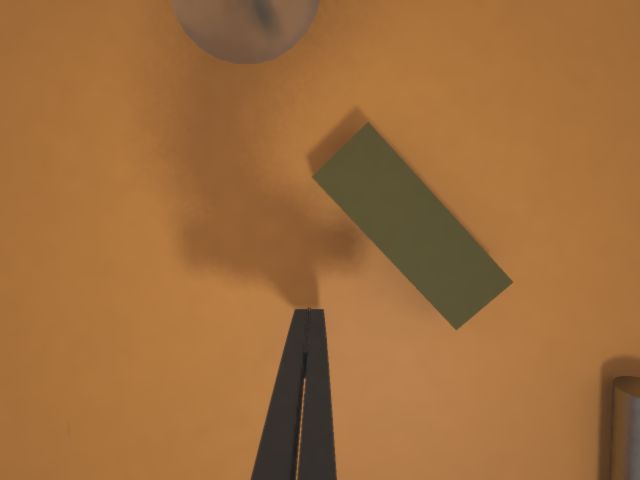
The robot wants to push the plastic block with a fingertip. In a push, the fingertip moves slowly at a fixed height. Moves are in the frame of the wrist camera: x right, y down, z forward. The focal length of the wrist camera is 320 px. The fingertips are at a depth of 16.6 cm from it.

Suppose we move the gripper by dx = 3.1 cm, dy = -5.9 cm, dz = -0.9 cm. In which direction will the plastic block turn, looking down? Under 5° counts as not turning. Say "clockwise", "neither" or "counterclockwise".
clockwise

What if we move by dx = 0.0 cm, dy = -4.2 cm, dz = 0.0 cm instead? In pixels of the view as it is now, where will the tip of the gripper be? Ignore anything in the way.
(309, 238)

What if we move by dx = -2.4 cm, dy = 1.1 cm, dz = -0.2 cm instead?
(263, 341)
